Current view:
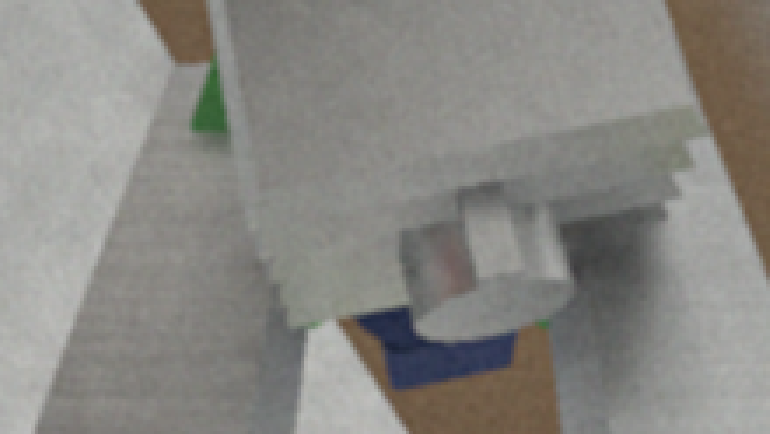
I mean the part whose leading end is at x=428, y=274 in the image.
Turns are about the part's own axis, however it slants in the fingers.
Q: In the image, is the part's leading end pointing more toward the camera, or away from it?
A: away
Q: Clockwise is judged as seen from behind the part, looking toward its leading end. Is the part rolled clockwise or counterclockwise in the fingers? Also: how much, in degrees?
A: counterclockwise, 13°
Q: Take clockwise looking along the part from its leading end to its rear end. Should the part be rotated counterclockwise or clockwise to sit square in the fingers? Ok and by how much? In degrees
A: counterclockwise, 13°
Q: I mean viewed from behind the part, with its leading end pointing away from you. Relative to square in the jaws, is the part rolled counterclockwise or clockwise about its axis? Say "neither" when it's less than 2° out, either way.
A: counterclockwise
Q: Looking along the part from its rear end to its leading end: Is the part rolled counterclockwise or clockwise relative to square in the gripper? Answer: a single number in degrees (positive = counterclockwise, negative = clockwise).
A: 13
